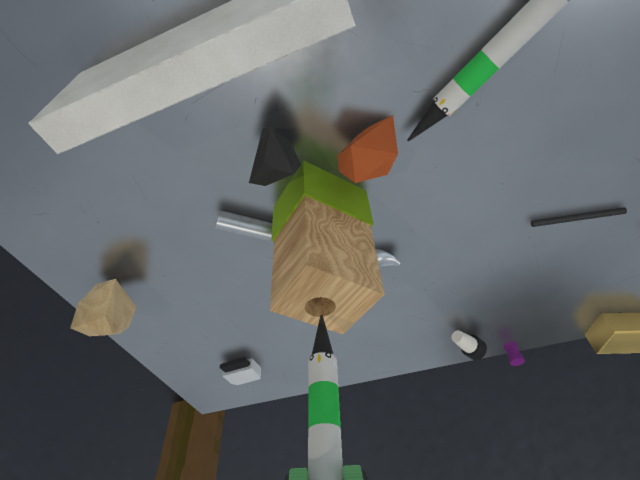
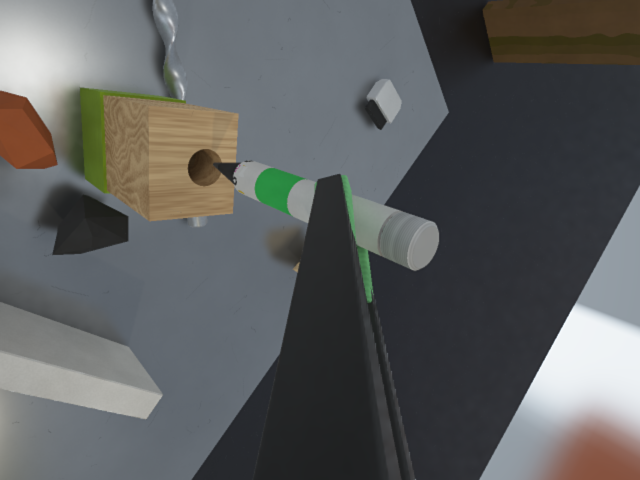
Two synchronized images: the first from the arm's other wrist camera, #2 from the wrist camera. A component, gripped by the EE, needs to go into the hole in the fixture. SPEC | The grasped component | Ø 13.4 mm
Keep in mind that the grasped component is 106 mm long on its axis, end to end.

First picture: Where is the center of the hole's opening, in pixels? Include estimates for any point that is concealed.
(320, 307)

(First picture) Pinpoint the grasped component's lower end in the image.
(321, 315)

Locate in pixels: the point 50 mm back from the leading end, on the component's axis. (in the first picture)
(324, 411)

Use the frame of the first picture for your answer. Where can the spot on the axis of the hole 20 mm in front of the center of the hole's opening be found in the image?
(321, 340)

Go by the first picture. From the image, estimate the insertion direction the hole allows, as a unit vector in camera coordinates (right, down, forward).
[-0.04, -0.67, 0.74]

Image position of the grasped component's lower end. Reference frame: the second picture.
(214, 164)

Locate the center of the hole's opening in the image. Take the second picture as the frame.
(205, 167)

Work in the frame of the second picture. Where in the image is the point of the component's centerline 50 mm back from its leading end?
(288, 193)

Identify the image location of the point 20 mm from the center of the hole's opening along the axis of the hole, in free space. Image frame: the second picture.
(229, 177)

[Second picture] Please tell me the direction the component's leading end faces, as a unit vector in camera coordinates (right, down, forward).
[-0.68, -0.32, 0.66]

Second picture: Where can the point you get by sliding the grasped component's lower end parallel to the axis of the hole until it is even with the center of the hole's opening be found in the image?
(210, 162)

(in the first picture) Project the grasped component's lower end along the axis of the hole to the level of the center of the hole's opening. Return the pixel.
(321, 311)

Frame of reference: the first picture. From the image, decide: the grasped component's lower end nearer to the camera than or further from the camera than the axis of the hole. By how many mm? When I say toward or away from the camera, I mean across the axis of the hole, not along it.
Further, 3.2 mm

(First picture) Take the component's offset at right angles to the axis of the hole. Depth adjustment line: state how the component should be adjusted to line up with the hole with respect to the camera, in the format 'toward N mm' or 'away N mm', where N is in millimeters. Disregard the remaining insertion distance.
toward 3.2 mm

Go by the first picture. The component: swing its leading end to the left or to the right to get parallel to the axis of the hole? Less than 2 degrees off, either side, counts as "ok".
ok

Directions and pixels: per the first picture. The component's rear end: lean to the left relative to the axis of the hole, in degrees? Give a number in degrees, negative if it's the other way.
1
